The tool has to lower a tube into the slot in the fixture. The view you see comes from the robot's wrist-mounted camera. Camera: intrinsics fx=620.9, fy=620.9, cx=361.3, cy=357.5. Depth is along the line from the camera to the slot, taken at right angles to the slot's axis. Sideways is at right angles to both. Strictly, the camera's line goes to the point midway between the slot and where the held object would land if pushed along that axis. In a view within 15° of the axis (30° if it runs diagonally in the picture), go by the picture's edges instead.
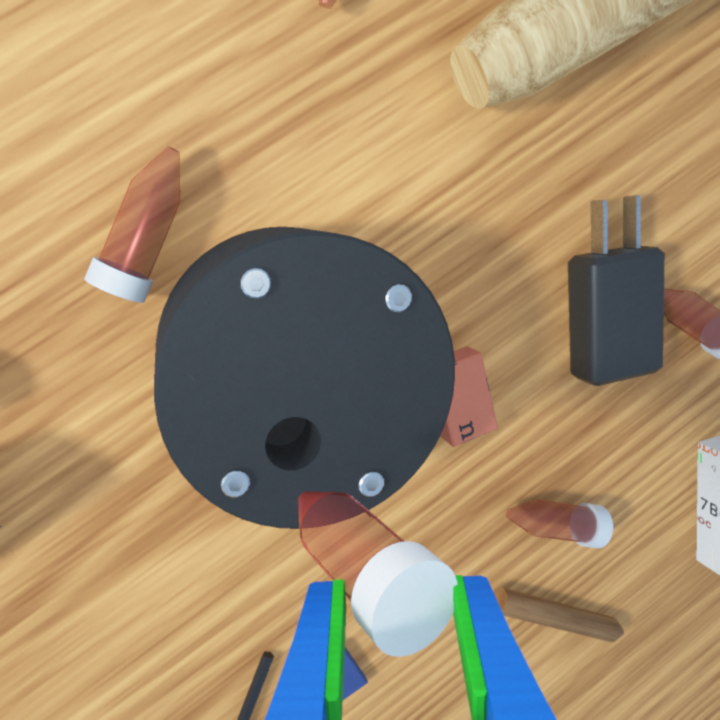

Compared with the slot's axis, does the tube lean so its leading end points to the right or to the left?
left
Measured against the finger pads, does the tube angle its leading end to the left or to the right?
left
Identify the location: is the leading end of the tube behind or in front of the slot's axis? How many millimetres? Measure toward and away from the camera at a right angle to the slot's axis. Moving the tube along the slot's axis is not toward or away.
0 mm
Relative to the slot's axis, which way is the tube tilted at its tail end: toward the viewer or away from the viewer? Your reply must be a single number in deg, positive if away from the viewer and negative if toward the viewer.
6
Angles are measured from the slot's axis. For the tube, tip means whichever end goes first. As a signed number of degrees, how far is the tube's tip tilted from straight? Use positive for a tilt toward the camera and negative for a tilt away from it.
+6°
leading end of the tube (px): [305, 498]
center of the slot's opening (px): [293, 444]
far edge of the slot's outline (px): [305, 466]
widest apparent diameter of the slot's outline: 58 px
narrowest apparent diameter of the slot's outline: 52 px
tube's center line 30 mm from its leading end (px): [383, 576]
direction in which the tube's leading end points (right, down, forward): [-0.50, -0.23, 0.84]
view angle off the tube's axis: 36°
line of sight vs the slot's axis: 24°
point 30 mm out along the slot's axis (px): [323, 497]
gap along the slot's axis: 26 mm
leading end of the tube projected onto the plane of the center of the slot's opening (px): [282, 451]
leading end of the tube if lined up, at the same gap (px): [318, 489]
